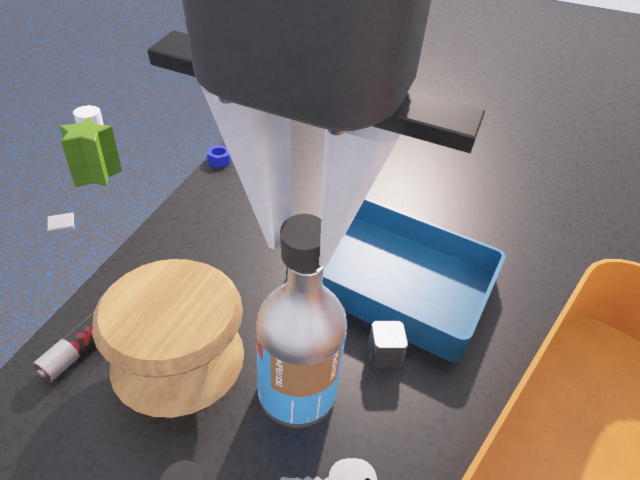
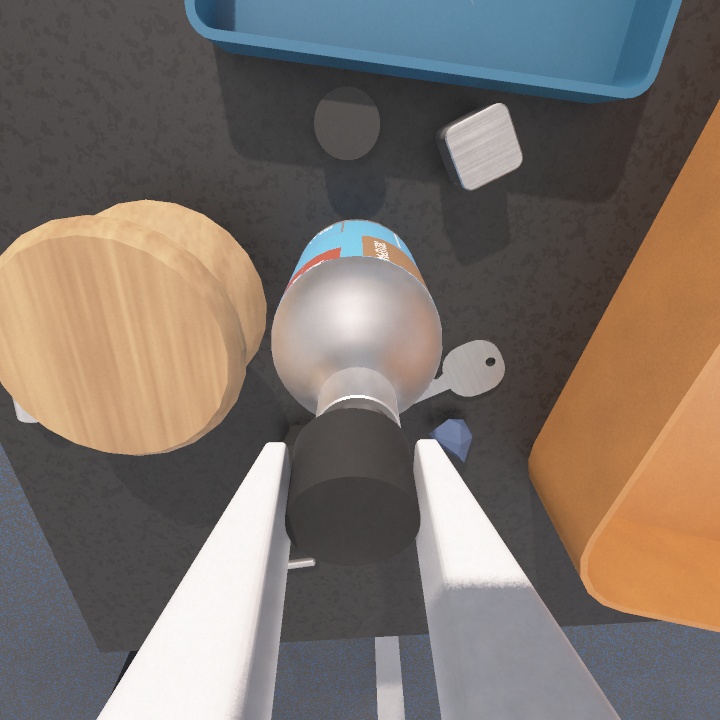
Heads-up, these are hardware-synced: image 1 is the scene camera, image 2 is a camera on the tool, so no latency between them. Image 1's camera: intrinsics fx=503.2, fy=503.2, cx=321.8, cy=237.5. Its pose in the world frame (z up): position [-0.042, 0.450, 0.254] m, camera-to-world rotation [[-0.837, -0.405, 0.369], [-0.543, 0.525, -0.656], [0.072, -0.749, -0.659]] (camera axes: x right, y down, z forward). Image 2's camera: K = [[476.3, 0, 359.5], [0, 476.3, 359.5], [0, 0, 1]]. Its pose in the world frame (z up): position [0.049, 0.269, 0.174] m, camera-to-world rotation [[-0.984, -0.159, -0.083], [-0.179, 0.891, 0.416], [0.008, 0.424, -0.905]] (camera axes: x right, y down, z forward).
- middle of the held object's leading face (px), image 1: (304, 254)
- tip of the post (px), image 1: (306, 262)
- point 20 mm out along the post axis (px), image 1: (308, 227)
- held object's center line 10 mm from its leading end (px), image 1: (304, 239)
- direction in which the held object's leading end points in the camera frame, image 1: [-0.04, 0.66, 0.75]
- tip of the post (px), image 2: (357, 434)
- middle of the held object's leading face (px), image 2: (351, 452)
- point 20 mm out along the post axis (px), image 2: (358, 514)
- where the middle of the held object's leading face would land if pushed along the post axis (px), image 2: (351, 436)
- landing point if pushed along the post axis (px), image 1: (303, 262)

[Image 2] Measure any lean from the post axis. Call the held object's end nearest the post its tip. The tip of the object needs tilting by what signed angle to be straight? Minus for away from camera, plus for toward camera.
-8°

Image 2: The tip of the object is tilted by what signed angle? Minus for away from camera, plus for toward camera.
+8°

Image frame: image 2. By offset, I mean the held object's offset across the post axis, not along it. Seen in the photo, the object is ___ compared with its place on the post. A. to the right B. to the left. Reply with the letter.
B

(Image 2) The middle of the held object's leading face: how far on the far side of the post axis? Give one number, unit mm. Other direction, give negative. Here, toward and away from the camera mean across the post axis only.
0.6
